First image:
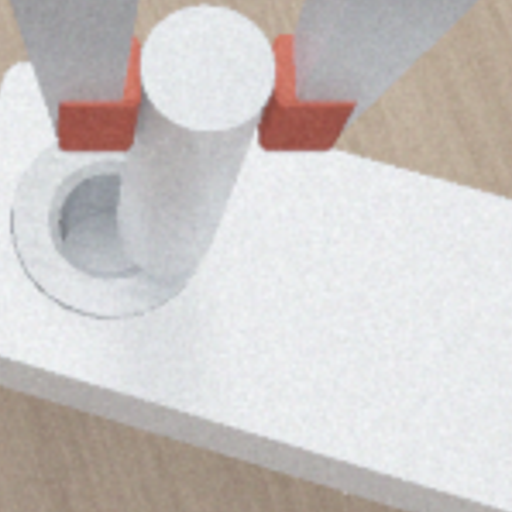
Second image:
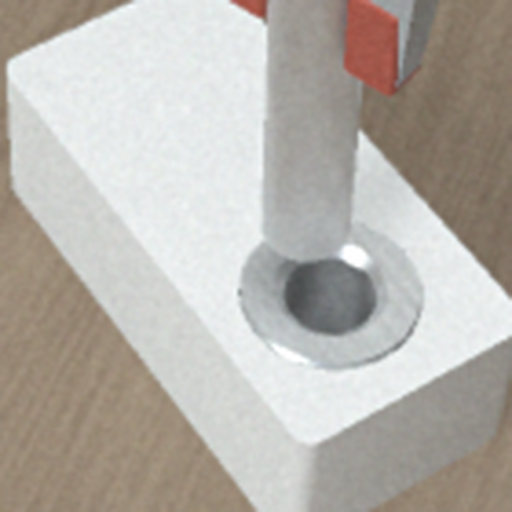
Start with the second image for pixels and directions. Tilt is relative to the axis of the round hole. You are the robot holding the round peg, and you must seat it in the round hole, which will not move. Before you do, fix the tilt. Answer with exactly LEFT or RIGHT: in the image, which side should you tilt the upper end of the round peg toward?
RIGHT
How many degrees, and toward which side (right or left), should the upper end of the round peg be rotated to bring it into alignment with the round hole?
2° to the right
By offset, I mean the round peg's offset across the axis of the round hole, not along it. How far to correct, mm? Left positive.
-4.9 mm
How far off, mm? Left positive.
4.9 mm
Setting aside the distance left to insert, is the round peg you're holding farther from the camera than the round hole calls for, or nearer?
Farther
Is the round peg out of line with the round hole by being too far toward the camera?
No
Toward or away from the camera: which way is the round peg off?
Away from the camera
